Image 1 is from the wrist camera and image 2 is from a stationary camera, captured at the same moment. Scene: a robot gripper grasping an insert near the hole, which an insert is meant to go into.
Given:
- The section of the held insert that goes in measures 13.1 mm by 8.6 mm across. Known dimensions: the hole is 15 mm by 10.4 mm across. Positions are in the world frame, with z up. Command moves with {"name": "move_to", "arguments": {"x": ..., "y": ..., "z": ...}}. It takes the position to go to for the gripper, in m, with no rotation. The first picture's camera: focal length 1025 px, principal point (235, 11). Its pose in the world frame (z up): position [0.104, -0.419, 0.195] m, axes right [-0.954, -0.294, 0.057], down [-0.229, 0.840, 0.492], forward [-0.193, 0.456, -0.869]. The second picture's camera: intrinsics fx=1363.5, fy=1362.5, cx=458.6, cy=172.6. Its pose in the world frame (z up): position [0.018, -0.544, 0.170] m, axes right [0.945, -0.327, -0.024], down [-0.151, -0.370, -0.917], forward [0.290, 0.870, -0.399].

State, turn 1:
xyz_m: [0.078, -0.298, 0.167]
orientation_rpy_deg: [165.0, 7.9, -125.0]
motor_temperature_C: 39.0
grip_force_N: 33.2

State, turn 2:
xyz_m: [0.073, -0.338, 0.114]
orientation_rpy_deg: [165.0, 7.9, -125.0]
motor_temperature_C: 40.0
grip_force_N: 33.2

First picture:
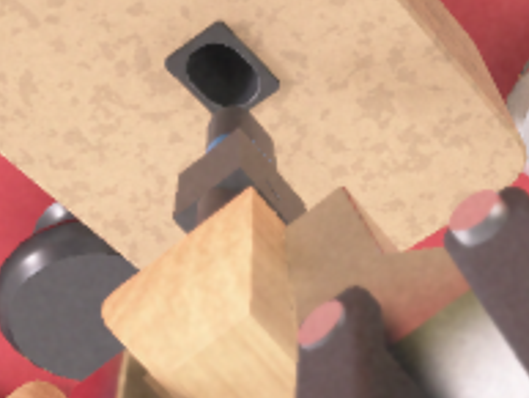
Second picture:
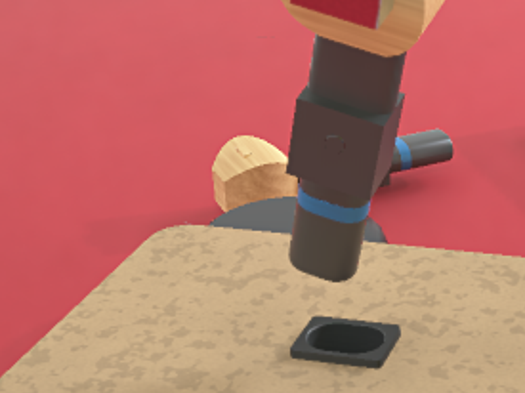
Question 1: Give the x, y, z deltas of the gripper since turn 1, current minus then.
[-0.005, -0.040, -0.053]
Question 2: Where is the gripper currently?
[0.073, -0.338, 0.114]
